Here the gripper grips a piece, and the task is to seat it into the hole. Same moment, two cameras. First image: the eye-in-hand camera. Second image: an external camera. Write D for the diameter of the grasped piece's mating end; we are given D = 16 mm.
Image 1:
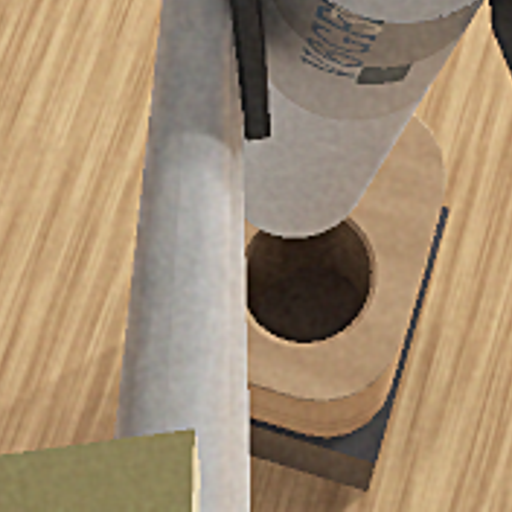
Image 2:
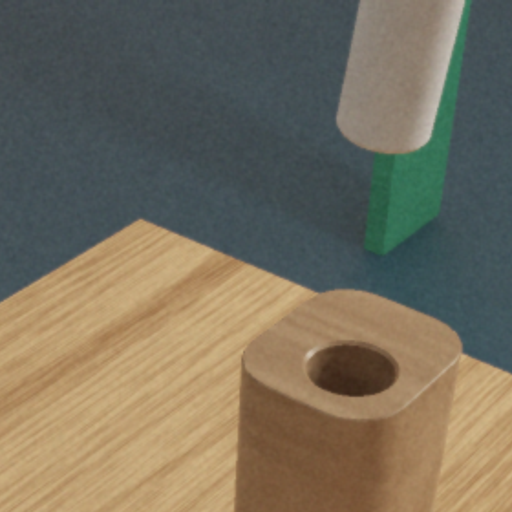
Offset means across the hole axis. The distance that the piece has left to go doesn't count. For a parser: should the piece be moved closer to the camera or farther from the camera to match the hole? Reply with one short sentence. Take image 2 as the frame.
It should be moved closer to the camera.

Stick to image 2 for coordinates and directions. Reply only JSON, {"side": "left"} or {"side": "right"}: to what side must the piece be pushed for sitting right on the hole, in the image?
{"side": "left"}

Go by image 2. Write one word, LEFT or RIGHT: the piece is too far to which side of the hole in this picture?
RIGHT

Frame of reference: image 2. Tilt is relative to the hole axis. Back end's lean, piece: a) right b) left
a

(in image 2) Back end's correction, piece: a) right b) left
b
